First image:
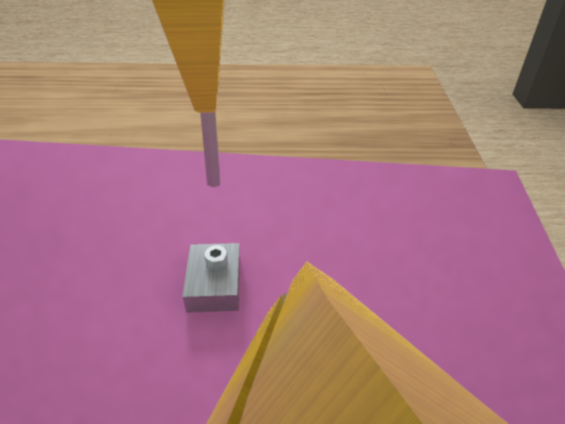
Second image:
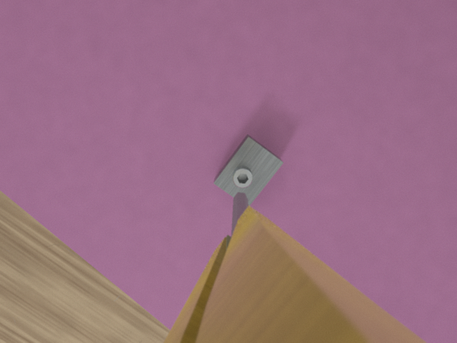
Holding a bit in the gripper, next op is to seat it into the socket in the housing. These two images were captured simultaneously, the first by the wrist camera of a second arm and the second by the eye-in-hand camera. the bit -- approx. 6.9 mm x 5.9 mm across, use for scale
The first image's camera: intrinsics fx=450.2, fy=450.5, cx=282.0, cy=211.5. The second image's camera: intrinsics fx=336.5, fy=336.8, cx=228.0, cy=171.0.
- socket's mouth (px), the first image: [215, 253]
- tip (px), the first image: [213, 183]
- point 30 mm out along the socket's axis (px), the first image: [209, 210]
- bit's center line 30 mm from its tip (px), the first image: [209, 127]
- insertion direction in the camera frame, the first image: [0.00, 0.75, 0.66]
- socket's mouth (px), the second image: [242, 178]
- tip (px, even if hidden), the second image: [240, 198]
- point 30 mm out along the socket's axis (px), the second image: [244, 193]
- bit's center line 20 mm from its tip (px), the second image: [240, 212]
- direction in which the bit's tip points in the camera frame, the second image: [0.03, -0.21, 0.98]
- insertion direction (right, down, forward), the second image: [0.01, -0.24, 0.97]
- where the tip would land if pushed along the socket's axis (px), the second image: [238, 174]
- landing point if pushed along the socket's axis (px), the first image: [222, 253]
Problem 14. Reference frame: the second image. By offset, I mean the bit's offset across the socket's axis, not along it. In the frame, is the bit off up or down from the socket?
up
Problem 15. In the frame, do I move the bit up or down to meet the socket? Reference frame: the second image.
down
